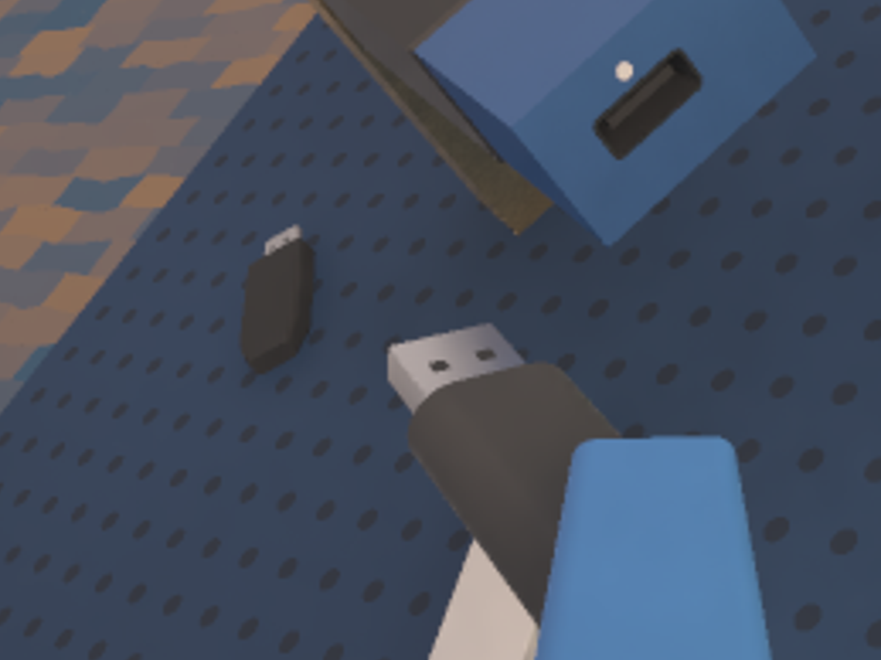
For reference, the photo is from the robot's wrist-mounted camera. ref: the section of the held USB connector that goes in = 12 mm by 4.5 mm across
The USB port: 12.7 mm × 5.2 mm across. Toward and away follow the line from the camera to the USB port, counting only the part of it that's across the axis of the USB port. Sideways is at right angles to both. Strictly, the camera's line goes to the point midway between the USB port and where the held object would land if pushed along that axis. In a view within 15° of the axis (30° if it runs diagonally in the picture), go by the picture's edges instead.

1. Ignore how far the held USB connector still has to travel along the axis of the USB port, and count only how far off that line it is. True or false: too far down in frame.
True
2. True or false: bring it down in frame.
False
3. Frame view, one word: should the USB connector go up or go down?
up
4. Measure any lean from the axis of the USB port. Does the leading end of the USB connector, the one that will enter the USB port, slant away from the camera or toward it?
toward
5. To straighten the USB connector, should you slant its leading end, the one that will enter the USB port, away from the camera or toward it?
away
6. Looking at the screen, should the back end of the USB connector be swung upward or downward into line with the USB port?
upward
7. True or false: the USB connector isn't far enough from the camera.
True
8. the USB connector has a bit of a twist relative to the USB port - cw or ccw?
cw
